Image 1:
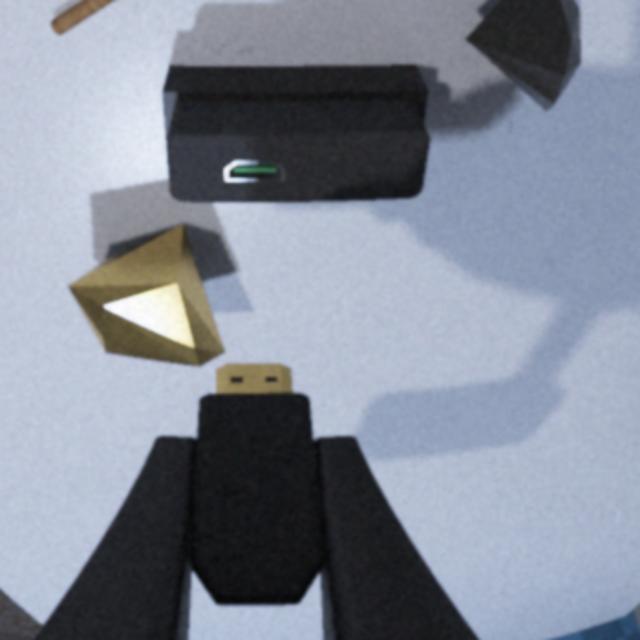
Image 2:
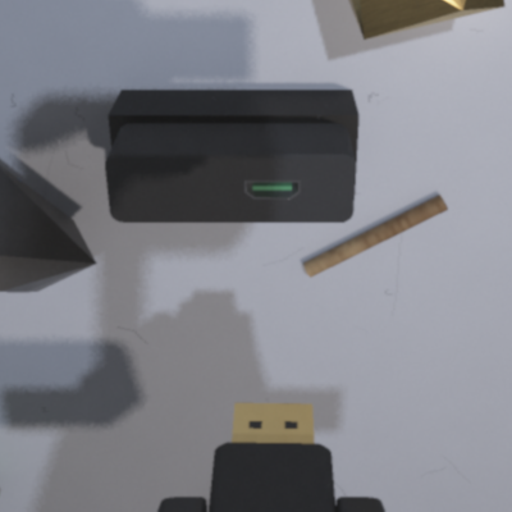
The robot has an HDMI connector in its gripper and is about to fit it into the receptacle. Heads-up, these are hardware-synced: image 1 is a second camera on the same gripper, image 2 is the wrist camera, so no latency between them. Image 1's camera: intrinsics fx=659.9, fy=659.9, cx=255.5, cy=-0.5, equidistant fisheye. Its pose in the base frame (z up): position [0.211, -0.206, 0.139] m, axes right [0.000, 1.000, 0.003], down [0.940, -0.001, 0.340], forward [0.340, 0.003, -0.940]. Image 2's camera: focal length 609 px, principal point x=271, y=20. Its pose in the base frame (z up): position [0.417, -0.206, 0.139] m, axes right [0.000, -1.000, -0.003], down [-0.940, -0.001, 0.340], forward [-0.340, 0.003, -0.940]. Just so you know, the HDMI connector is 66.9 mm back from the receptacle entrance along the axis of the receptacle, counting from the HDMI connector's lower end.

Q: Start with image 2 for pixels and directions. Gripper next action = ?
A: It's lined up and straight, so push it straight in.
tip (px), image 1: x=253, y=369
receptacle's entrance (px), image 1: x=254, y=171
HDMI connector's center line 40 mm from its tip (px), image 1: x=257, y=561
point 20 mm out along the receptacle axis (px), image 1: x=255, y=218
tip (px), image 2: x=273, y=411
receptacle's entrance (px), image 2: x=272, y=189
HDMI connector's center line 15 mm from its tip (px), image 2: x=272, y=500
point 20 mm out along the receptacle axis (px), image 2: x=272, y=237
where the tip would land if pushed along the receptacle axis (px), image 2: x=273, y=189
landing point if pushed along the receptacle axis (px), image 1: x=253, y=171
